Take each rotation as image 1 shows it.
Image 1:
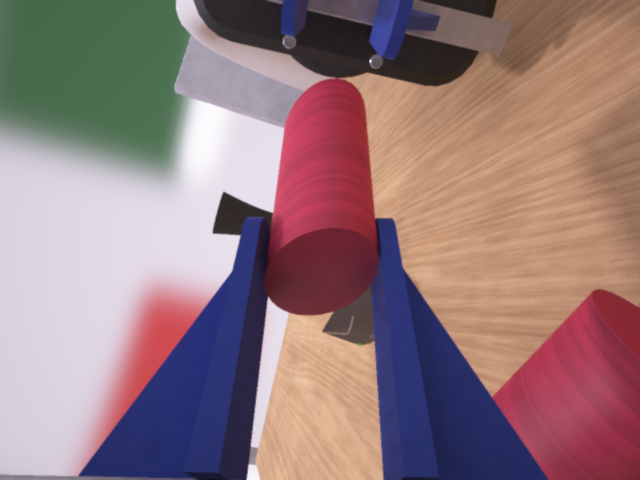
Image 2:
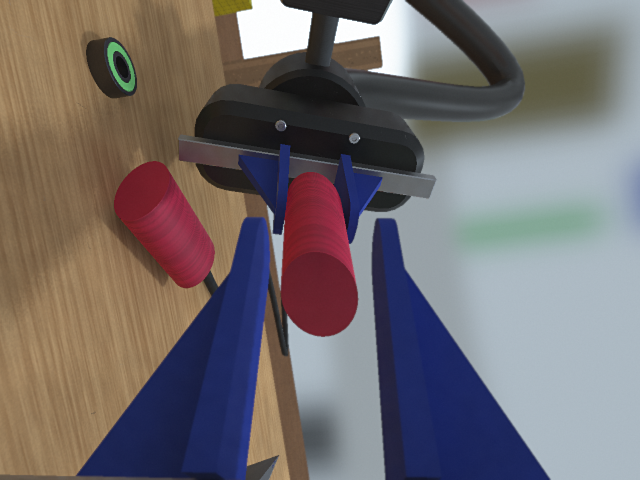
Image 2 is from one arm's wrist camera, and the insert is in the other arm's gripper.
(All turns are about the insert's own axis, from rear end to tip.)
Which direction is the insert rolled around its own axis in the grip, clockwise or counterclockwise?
Clockwise
